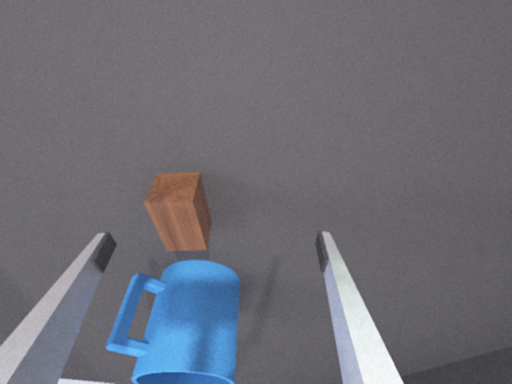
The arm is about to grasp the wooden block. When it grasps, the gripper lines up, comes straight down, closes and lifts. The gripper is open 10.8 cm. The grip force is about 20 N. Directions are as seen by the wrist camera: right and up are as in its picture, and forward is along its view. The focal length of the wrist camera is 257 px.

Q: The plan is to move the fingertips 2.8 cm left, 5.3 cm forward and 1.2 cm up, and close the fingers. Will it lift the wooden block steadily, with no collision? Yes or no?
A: Yes

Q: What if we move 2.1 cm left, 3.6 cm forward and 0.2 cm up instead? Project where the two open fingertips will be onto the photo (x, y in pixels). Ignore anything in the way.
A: (111, 225) and (271, 224)

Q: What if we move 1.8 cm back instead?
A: (92, 244) and (325, 243)

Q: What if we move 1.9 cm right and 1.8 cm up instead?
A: (148, 204) and (351, 203)

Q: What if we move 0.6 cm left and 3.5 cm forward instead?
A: (132, 228) and (294, 227)

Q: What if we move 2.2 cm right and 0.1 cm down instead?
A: (154, 239) and (357, 238)

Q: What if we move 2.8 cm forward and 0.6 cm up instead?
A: (137, 220) and (306, 219)

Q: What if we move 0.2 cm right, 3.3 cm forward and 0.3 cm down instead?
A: (143, 232) and (307, 232)
